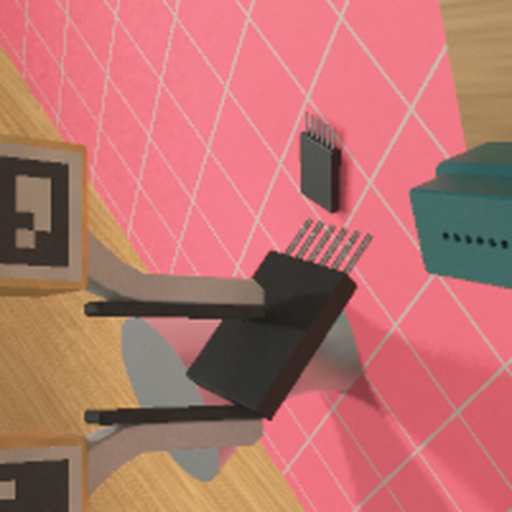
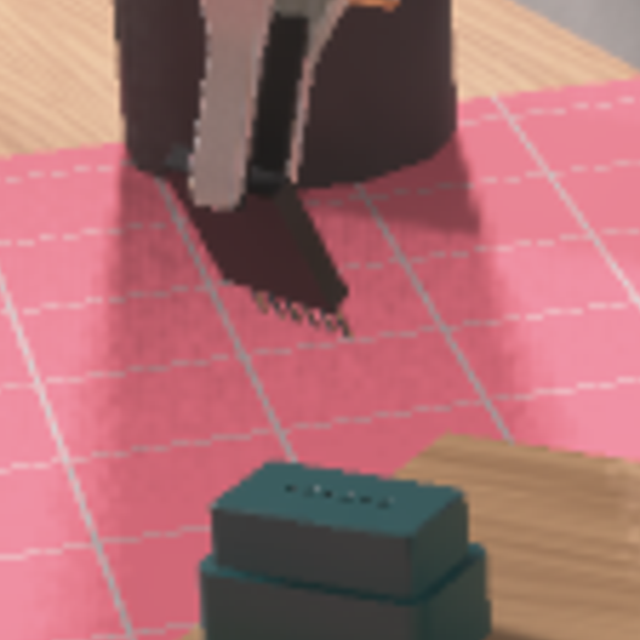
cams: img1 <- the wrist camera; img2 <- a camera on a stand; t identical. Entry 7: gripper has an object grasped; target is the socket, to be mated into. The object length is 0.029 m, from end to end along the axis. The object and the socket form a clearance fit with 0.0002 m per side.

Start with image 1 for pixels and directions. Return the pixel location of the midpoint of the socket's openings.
(474, 240)
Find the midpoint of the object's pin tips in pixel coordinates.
(339, 227)
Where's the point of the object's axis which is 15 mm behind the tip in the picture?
(283, 312)
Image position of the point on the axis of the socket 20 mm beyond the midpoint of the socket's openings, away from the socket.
(372, 290)
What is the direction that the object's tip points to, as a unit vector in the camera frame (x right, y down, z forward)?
[0.53, -0.82, 0.22]
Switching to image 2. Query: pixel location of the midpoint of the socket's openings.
(337, 495)
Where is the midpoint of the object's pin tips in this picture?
(306, 323)
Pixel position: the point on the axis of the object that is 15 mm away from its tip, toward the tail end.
(265, 247)
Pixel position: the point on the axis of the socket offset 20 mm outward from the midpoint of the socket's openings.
(327, 338)
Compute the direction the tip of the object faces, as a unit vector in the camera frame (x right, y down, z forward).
[0.23, 0.65, 0.73]
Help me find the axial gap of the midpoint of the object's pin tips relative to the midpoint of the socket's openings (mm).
18
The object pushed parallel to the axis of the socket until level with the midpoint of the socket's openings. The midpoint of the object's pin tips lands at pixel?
(316, 462)
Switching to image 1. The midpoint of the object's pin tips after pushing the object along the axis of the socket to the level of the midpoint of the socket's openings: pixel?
(431, 187)
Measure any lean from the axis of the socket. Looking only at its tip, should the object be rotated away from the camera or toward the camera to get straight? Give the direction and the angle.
Away from the camera, 12.3°
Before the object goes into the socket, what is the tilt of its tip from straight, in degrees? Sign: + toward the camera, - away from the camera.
+12.3°
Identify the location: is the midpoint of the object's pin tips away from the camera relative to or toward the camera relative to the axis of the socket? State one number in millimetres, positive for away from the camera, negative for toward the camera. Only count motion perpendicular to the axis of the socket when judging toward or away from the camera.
4
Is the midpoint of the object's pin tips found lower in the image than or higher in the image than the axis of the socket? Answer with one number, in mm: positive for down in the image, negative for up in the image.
-10
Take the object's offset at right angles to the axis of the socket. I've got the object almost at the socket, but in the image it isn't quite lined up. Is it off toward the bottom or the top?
top
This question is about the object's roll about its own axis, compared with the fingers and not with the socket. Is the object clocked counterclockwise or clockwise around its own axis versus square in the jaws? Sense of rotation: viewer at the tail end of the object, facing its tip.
clockwise
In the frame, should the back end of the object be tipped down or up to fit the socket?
up
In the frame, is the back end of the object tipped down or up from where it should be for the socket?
down
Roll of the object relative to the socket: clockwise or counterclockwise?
clockwise
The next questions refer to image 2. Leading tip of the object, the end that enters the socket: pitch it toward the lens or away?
Toward the lens
